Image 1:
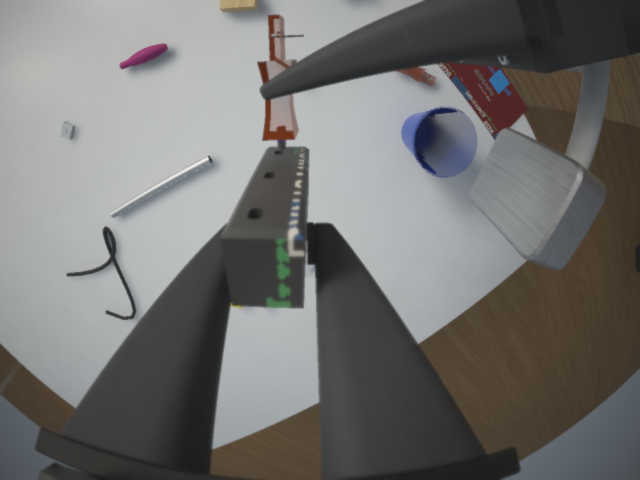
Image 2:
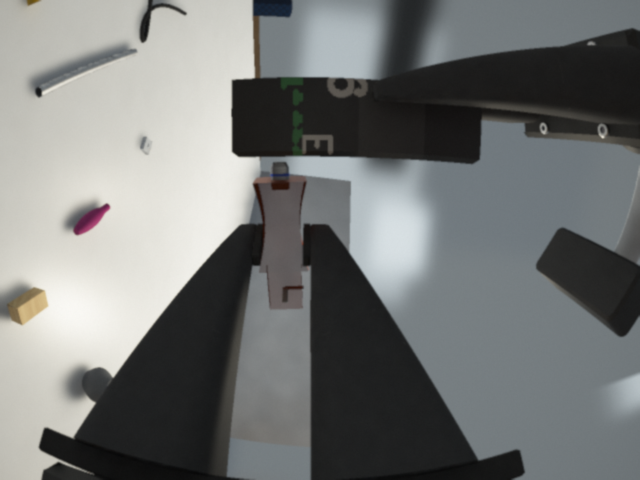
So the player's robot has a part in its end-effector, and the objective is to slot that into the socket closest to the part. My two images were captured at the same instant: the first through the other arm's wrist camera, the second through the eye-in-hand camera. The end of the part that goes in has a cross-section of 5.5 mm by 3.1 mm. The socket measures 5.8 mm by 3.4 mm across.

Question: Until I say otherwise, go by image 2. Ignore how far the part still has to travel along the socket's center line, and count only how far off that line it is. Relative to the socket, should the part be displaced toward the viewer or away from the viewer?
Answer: Away from the viewer
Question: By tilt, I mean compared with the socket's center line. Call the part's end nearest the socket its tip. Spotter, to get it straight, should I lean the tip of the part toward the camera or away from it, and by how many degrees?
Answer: Away from the camera, 2.1°
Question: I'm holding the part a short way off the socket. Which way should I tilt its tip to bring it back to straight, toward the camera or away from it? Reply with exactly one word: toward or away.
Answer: away
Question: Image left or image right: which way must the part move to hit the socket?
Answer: Image left
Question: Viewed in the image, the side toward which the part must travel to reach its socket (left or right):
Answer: Left
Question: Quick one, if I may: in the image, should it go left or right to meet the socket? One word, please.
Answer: left
